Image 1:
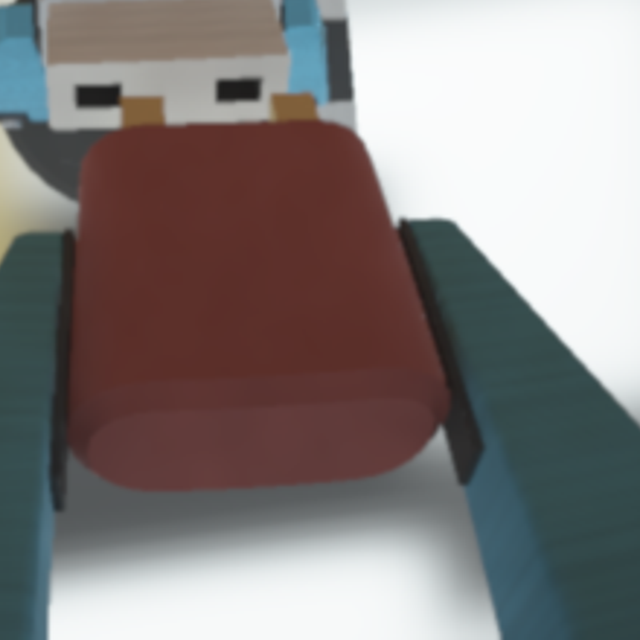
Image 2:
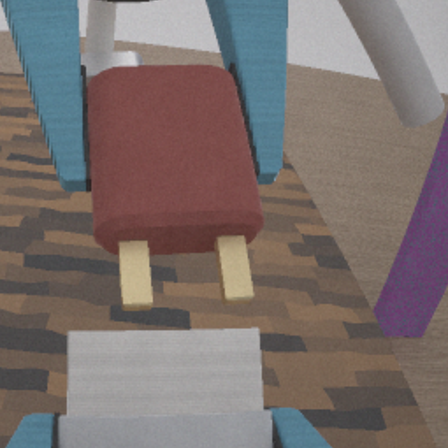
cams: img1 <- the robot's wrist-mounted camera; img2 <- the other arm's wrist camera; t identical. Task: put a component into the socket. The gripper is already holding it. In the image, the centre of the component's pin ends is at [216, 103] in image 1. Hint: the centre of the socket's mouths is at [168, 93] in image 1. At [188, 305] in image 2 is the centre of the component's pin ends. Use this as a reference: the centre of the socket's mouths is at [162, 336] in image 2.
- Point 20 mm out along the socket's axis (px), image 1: [181, 185]
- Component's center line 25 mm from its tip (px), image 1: [232, 216]
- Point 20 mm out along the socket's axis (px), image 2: [159, 243]
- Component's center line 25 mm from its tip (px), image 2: [176, 202]
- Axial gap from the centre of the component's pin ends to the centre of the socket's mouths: 7.2 mm
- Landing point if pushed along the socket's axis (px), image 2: [190, 338]
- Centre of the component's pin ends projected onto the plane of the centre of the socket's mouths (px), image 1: [210, 73]
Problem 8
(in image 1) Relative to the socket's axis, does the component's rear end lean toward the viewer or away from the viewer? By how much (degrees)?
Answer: 6 degrees toward
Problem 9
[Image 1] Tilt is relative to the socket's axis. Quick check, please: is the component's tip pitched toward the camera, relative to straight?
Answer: No
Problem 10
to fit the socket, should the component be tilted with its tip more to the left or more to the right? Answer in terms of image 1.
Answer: left
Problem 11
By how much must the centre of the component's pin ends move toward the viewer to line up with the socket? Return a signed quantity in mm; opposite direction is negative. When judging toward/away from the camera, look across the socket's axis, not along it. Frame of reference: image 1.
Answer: -2.8
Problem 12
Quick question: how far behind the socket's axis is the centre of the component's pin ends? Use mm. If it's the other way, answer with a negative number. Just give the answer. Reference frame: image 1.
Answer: -2.8
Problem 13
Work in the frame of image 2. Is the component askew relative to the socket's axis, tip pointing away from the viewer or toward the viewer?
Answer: Toward
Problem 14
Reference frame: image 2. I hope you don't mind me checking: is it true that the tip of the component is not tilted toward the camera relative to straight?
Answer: No
